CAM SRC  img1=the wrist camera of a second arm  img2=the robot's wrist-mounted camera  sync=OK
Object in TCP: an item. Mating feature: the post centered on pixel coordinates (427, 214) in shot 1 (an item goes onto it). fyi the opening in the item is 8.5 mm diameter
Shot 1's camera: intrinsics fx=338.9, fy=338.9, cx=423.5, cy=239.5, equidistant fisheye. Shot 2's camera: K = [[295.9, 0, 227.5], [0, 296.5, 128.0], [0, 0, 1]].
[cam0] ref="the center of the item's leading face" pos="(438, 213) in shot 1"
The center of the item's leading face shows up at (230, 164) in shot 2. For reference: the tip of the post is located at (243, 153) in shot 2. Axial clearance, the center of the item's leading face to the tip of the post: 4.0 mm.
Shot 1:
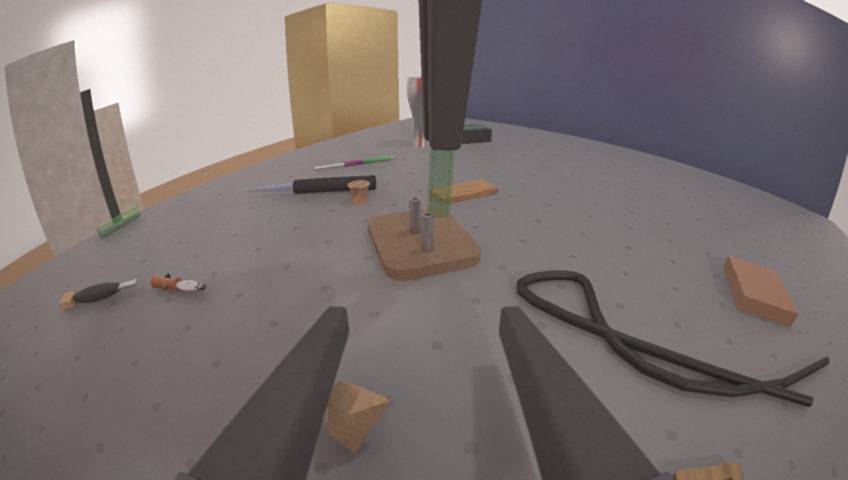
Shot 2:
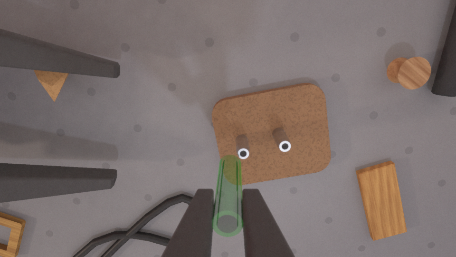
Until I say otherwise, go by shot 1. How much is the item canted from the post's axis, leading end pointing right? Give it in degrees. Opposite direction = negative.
-2

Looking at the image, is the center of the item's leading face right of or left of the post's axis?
Right

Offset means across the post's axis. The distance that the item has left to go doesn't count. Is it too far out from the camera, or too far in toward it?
Too far in toward the camera, 6.5 mm.

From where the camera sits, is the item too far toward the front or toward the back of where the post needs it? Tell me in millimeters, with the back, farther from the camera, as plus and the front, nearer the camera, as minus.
-6.5 mm
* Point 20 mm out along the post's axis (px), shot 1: (427, 180)
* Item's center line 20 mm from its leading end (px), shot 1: (440, 178)
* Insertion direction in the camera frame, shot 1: [0.00, 0.87, 0.50]
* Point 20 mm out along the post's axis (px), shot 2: (245, 168)
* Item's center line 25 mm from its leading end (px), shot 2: (229, 187)
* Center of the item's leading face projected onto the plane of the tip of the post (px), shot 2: (230, 161)
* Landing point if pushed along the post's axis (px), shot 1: (438, 219)

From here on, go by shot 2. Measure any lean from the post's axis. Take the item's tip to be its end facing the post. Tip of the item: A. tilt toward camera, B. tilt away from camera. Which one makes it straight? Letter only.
B

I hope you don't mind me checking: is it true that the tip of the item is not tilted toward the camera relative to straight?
No
